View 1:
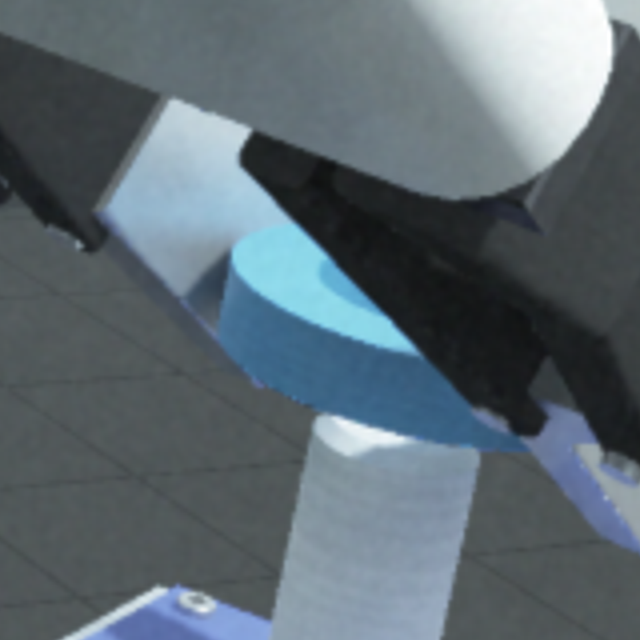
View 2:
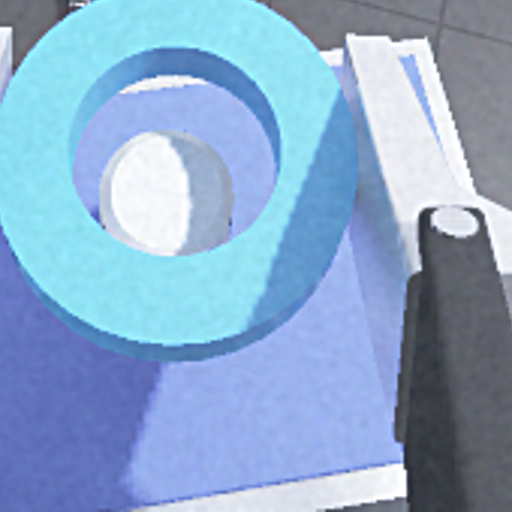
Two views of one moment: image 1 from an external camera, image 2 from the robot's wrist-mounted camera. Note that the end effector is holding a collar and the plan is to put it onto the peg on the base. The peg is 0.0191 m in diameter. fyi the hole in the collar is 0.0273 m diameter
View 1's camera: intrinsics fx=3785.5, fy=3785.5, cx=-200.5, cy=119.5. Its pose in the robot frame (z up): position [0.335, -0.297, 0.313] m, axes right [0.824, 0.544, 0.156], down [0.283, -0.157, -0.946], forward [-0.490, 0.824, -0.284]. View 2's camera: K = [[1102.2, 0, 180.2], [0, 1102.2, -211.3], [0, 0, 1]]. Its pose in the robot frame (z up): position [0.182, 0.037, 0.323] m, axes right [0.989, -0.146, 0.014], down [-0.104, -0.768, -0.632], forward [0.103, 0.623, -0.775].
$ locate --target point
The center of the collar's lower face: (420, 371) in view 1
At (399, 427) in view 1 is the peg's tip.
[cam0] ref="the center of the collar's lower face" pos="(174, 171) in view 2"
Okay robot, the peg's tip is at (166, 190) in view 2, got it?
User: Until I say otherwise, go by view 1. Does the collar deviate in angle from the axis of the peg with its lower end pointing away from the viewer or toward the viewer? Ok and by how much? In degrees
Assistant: 0°
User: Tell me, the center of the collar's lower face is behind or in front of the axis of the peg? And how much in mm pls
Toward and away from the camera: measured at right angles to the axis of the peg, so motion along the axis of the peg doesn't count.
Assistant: 0 mm
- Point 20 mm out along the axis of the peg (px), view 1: (435, 262)
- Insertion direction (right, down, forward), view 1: [-0.16, 0.95, 0.28]
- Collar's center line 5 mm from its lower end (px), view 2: (174, 157)
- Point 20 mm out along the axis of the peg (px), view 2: (167, 134)
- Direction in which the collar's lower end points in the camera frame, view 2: [-0.01, 0.63, 0.77]
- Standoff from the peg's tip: 7 mm
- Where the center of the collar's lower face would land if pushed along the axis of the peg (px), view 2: (173, 190)
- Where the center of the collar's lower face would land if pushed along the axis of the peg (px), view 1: (407, 430)
